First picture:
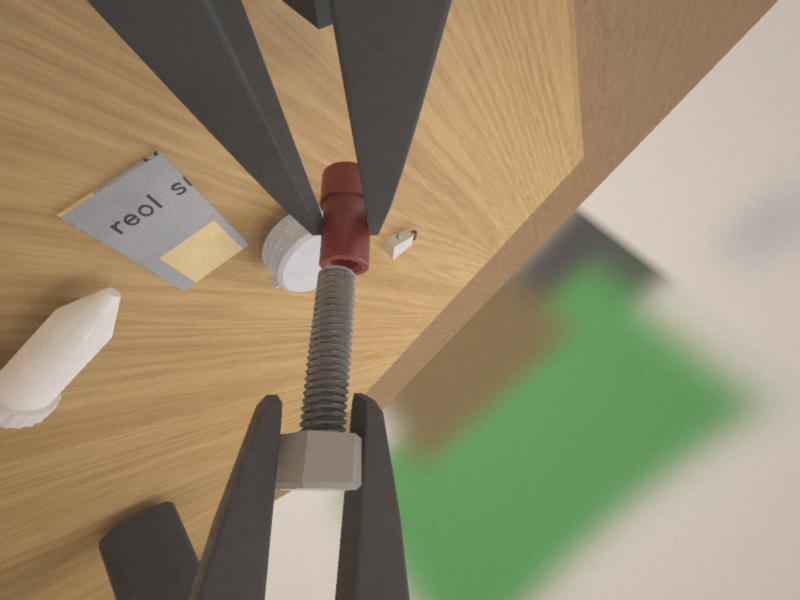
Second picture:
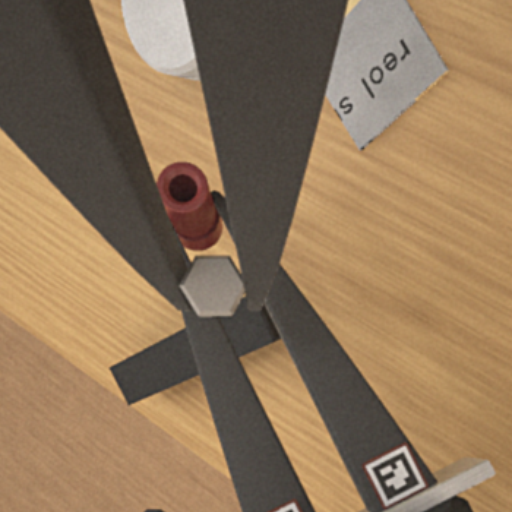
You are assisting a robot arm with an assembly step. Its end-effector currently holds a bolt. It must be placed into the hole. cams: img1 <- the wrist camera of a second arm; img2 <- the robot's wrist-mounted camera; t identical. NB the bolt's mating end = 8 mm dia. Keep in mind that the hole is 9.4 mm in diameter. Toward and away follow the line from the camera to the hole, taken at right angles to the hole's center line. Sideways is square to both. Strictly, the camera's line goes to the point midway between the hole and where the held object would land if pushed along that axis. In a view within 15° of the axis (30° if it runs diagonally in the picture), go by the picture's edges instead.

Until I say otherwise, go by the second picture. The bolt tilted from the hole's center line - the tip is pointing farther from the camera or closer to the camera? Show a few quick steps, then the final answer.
Tip at (218, 298)
30 mm back along its center line: (215, 288)
If it were straight, that would be at (205, 268)
The difference has a component of 22.1 px closer to the camera
At about 4.38 px/mm, that's 22.1 / 4.38 = 5.0 mm
Its tail end leans asin(5.0 / 30) = 10° that way, so its tip points farther from the camera
=> farther
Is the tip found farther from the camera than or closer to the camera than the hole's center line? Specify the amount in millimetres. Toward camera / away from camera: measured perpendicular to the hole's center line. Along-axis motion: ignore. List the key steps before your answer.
The second picture: tip at (218, 298), hole at (182, 186)
The first picture: tip at (337, 275), hole at (344, 267)
Let g be the gap along the axis, d the offset away from the second picture's camera, and s the offset to the right in the second picture
s ≈ -2.1 mm
In the second picture it looks -30.3 mm out along the axis: 0.42 g + 0.91 d + 0.01 s = -30.3
In the first picture it looks 1.8 mm out along the axis: 0.91 g + 0.41 d + 0.03 s = 1.8
Solving: g = 21.5 mm, d = -43.2 mm
=> closer, 43.2 mm
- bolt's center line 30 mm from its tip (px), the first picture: (322, 427)
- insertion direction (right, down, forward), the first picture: [0.00, -0.94, 0.33]
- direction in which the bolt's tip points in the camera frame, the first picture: [0.00, -0.88, 0.48]
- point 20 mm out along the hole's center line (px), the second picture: (170, 155)
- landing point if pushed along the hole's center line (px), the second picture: (225, 313)
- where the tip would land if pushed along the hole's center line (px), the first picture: (342, 188)
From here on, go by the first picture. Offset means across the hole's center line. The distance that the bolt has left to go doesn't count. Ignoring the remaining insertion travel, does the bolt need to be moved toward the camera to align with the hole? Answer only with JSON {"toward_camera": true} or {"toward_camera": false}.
{"toward_camera": false}
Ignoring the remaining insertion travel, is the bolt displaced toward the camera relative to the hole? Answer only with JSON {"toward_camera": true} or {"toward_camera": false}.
{"toward_camera": true}
